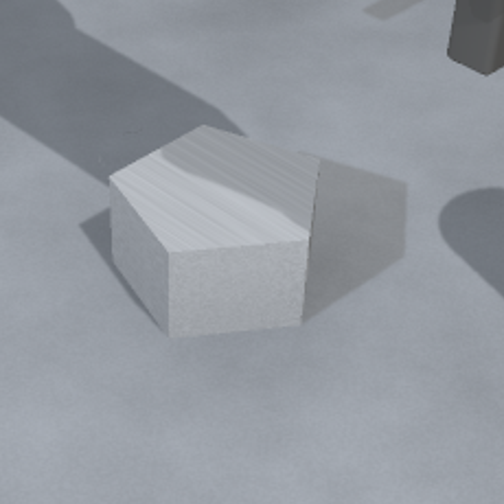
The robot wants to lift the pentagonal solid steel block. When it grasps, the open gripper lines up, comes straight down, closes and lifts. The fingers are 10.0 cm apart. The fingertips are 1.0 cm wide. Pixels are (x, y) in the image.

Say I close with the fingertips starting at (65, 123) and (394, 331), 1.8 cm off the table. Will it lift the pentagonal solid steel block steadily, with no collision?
Yes
